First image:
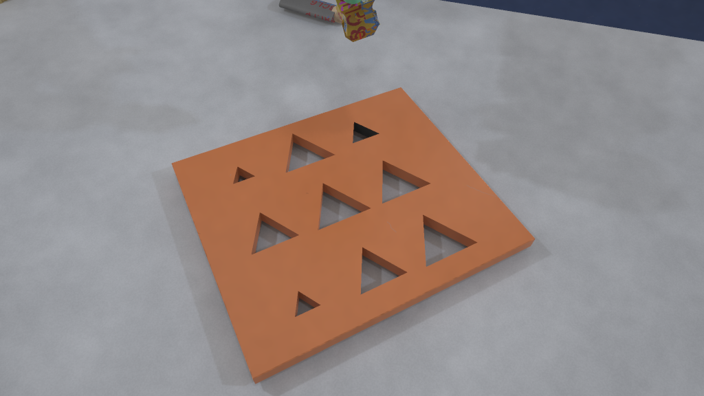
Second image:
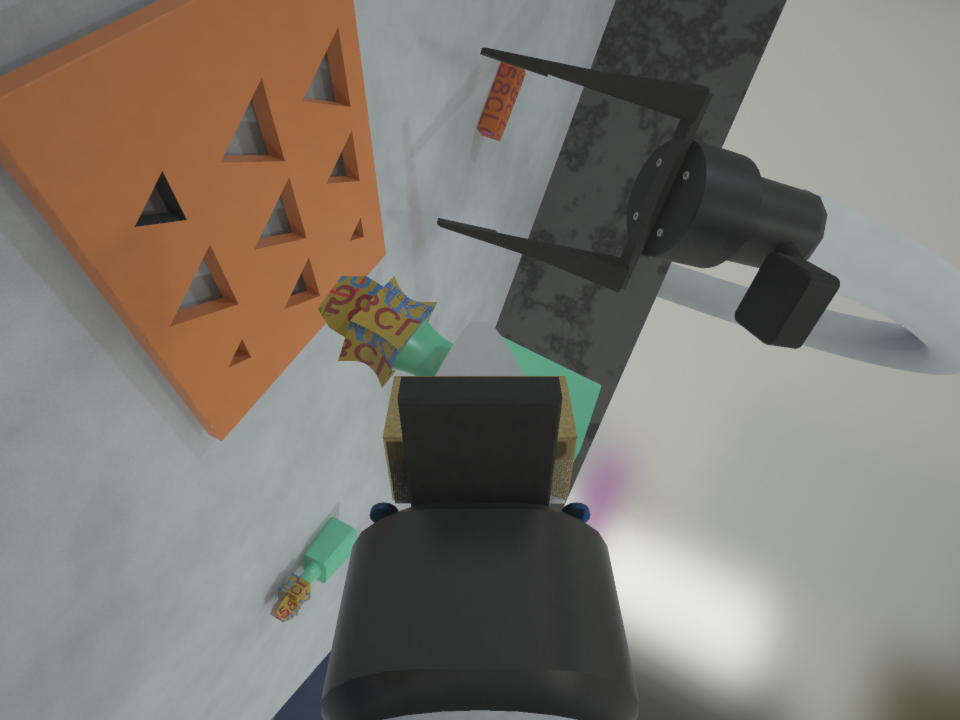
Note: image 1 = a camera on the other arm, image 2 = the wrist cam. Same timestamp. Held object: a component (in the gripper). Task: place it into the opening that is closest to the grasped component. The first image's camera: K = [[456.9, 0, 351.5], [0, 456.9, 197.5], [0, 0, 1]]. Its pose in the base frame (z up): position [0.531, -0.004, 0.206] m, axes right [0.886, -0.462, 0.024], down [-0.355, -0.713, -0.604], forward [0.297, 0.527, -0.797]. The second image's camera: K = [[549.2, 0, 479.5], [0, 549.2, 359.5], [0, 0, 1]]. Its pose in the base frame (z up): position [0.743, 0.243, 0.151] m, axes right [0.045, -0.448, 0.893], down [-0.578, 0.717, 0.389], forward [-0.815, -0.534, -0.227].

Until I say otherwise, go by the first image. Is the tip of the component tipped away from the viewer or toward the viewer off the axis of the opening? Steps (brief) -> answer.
If it were straight, the component would be seen about 57° from end-on
It's seen about 50° from end-on
Its back end leans 57 - 50 = 7° toward the viewer, so its tip points away from the viewer
Answer: Away
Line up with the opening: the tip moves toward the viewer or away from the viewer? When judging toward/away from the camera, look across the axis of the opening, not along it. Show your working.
The first image: tip at (361, 34), opening at (362, 132)
The second image: tip at (331, 296), opening at (162, 206)
Let g be the gap along the axis, d the offset away from the first image's camera, and s the offset to the right in the first image
s ≈ -3.0 mm
In the first image it looks 48.0 mm out along the axis: 0.71 g + 0.7 d + 0.01 s = 48.0
In the second image it looks 42.9 mm out along the axis: 0.7 g - 0.65 d - 0.3 s = 42.9
Solving: g = 63.7 mm, d = 4.0 mm
Answer: Toward
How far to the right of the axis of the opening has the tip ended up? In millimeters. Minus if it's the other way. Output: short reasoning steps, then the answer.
Tip at (361, 34), opening at (362, 132)
Gap along the axis ≈ 63.8 mm
Pushed straight in, it lands at (357, 128)
Its miss has a component of 5.1 px to the left
Scale that way ≈ 1.66 px/mm
Offset = 5.1 / 1.66 = 3.1 mm
Answer: -3.1
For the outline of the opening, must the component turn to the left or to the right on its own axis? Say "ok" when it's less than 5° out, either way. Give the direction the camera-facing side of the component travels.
Right
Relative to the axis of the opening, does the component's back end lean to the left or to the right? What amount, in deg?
Left, 13°
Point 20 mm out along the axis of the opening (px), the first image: (363, 107)
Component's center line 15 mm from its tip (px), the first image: (355, 9)
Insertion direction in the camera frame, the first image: [-0.02, 0.60, 0.80]
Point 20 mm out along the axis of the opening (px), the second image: (214, 228)
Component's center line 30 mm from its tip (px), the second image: (426, 354)
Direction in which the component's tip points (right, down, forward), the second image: [-0.85, -0.52, 0.00]
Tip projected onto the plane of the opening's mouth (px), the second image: (150, 217)
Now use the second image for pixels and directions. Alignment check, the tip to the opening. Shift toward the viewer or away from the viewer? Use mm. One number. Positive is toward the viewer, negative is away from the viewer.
-2.1
